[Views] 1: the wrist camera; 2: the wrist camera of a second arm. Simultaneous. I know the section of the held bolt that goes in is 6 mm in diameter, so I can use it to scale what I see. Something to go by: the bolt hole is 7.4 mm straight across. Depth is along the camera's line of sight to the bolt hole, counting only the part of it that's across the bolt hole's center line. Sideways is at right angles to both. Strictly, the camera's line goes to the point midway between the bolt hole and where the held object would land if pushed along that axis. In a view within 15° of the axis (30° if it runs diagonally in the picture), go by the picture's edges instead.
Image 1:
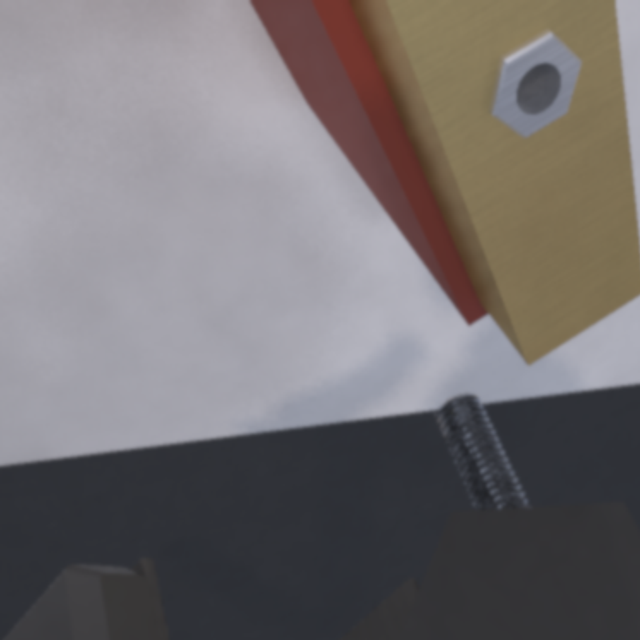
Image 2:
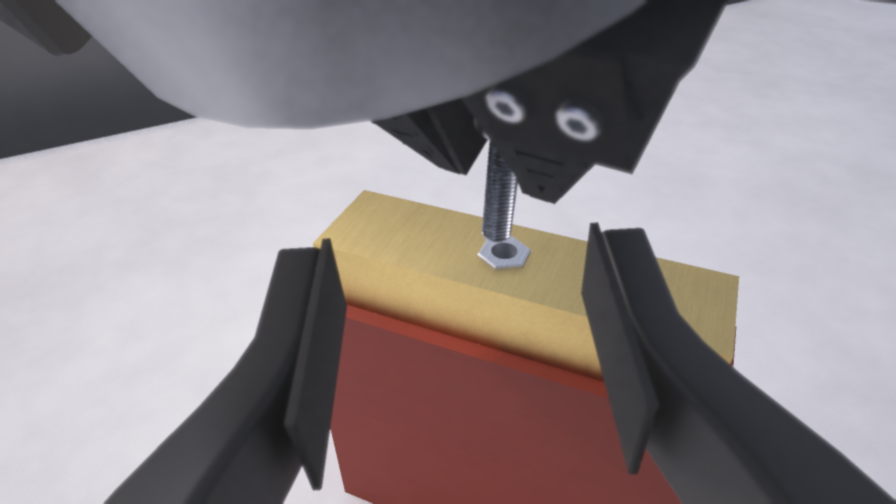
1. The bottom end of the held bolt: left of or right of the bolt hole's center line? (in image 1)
Left
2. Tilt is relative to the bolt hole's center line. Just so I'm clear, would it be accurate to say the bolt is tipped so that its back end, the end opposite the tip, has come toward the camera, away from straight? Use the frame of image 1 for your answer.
No
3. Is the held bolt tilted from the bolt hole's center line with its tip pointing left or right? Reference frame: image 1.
Right
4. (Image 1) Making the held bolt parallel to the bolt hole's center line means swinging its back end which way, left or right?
Right
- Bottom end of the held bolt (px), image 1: (456, 406)
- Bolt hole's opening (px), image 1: (538, 89)
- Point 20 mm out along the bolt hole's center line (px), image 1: (620, 163)
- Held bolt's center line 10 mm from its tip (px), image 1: (487, 474)
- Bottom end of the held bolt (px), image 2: (496, 233)
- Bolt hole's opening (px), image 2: (504, 250)
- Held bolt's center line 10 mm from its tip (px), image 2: (500, 196)
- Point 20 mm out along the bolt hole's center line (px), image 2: (507, 189)
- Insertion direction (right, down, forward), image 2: [0.01, 0.78, 0.63]
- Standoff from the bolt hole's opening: 32.2 mm
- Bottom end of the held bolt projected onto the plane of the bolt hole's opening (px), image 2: (491, 343)
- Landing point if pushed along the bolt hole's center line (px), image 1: (356, 253)
